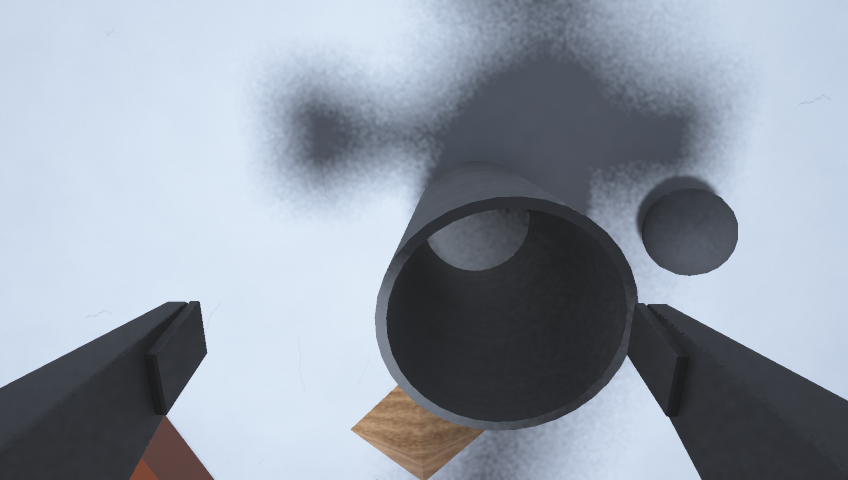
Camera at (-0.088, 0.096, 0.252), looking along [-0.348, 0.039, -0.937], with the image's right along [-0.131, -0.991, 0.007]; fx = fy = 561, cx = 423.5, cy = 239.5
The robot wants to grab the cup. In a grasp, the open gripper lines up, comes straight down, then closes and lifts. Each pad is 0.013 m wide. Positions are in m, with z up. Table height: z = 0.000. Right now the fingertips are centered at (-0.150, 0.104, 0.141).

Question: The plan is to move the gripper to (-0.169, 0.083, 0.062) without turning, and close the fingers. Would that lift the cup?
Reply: Yes
